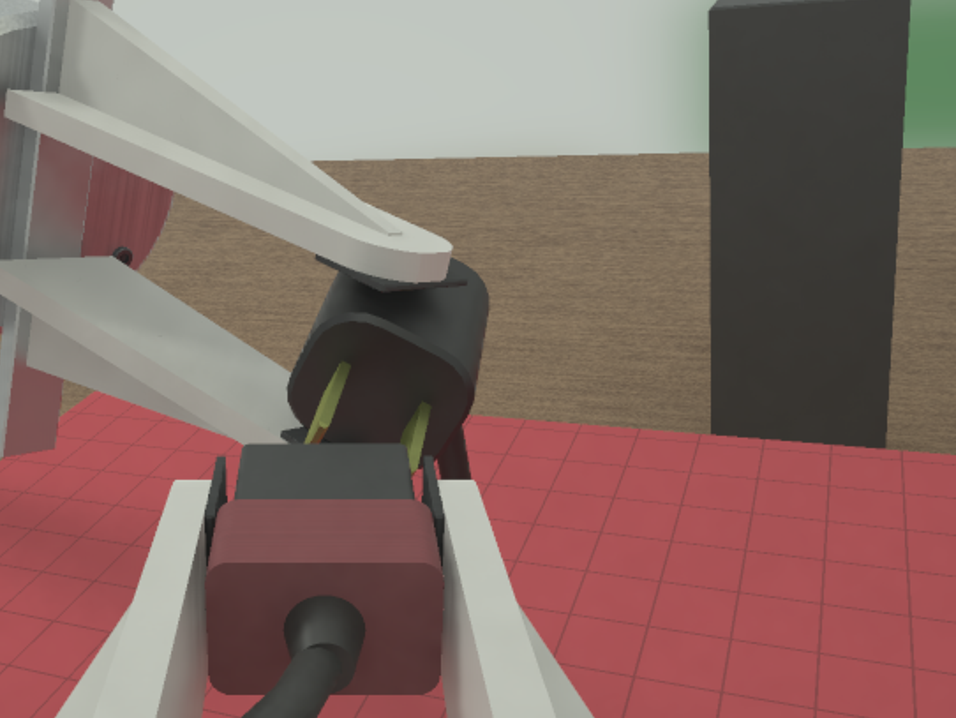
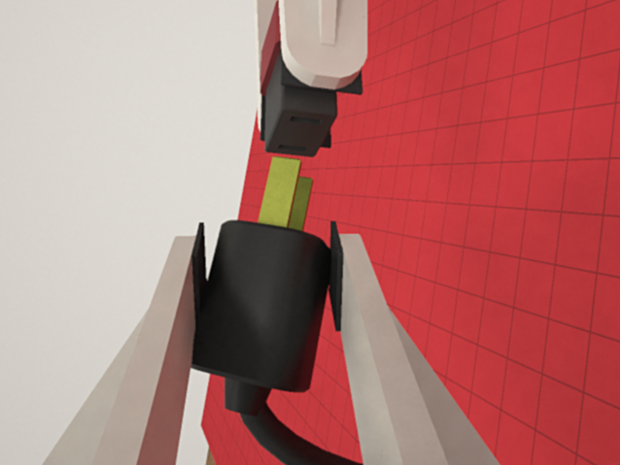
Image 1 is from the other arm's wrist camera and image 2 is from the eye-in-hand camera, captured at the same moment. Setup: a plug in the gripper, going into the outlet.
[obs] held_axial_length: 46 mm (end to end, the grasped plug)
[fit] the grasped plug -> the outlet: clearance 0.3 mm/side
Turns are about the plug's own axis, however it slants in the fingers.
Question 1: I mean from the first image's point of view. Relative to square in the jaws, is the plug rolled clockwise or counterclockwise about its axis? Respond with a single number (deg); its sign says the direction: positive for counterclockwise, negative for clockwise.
-16
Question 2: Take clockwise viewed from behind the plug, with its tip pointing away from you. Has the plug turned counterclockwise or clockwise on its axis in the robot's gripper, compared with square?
Counterclockwise
